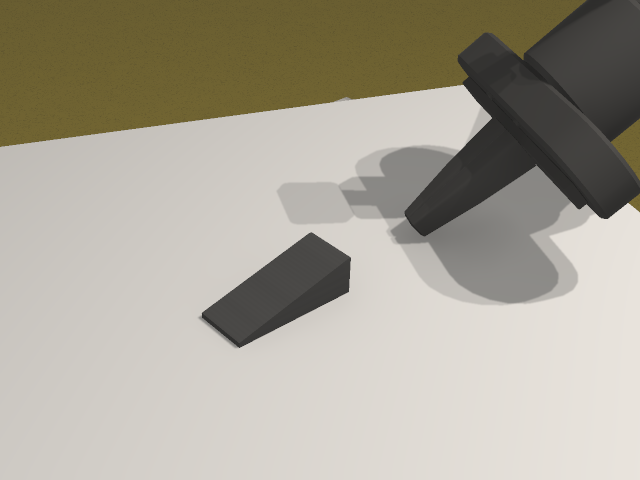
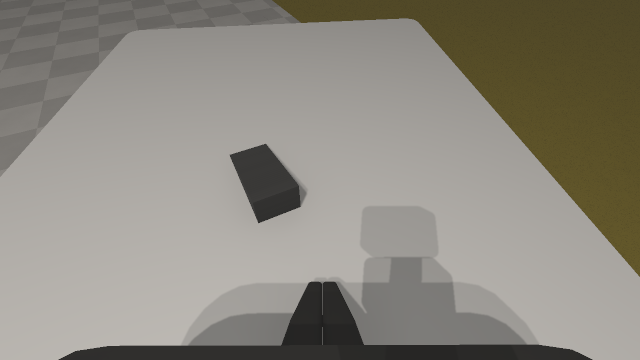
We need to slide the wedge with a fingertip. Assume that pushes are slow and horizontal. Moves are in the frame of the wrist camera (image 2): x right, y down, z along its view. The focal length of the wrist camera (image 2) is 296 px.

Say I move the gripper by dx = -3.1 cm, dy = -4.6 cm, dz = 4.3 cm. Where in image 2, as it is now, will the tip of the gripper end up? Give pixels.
(275, 198)

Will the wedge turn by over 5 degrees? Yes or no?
No
